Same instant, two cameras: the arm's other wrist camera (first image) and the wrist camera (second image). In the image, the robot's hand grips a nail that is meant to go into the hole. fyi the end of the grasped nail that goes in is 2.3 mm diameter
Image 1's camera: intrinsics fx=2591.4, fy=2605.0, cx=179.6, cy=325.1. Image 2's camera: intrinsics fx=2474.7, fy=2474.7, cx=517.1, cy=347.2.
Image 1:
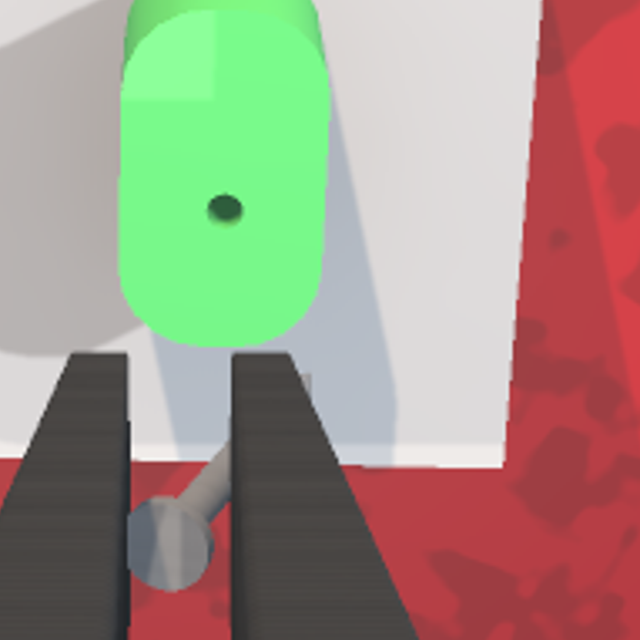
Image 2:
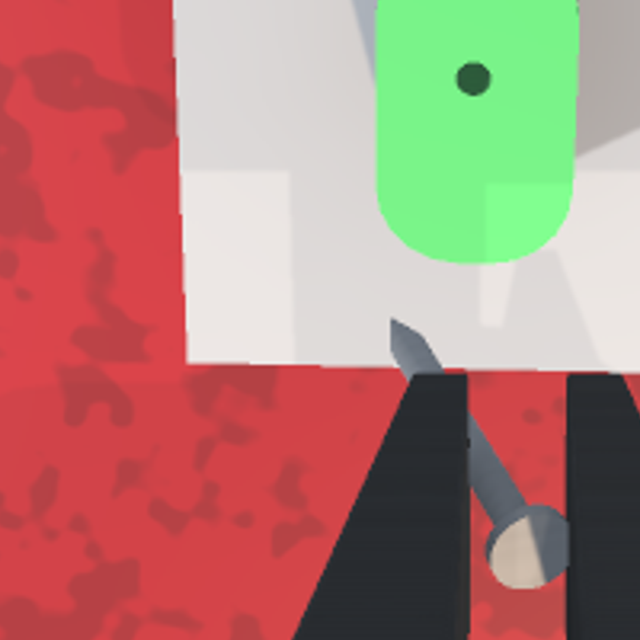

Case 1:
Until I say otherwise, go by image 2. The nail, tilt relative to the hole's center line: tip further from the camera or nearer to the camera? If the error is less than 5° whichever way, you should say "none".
none
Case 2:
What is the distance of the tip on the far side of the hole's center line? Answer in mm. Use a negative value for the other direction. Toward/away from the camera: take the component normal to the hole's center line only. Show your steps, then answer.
Image 2: tip at (392, 320), hole at (473, 79)
Image 1: tip at (309, 375), hole at (224, 211)
Let g be the gap along the axis, d the offset away from image 2's camera, and s the offset to the right in image 2
s ≈ -4.4 mm
In image 2 it looks 15.6 mm out along the axis: 0.36 g + 0.93 d + 0.03 s = 15.6
In image 1 it looks 10.3 mm out along the axis: 0.36 g - 0.92 d - 0.12 s = 10.3
Solving: g = 35.4 mm, d = 3.2 mm
Answer: +3.2
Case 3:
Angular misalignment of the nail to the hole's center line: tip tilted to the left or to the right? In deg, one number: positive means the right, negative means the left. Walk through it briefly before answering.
Tip at (392, 320)
20 mm back along its center line: (493, 487)
If it were straight, that would be at (376, 479)
The difference has a component of 117.5 px to the right
At about 17.49 px/mm, that's 117.5 / 17.49 = 6.7 mm
Its rear end leans asin(6.7 / 20) = 20° that way, so its tip points to the left
Answer: -20
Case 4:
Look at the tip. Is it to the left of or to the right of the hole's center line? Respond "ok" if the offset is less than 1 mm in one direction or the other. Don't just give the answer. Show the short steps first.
Tip at (392, 320), hole at (473, 79)
Gap along the axis ≈ 35.3 mm
Pushed straight in, it lands at (413, 113)
Its miss has a component of 57.8 px to the left
Scale that way ≈ 13.09 px/mm
Offset = 57.8 / 13.09 = 4.4 mm
Answer: Left
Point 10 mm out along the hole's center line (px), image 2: (471, 129)
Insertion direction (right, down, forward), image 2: [0.00, -0.46, 0.89]
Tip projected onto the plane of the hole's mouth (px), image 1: (287, 175)
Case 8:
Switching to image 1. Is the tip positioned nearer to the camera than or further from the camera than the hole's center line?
Nearer
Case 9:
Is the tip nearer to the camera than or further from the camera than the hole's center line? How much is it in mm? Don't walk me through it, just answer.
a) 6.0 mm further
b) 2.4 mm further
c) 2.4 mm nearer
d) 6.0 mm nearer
c
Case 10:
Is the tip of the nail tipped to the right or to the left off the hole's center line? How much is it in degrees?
19° right
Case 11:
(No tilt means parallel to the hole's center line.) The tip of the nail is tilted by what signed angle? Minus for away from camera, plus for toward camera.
-5°
